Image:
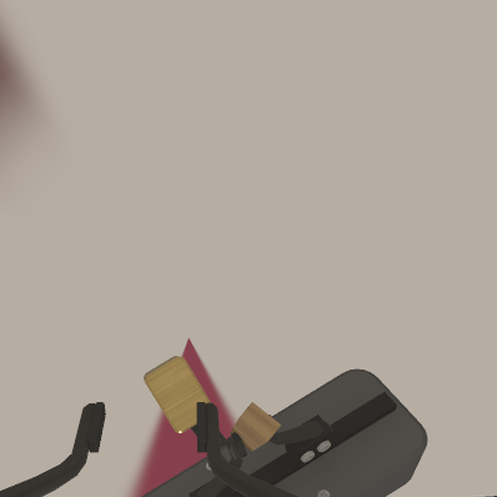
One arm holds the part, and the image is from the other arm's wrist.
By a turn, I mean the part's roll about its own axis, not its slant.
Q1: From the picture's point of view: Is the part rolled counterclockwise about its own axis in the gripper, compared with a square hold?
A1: yes
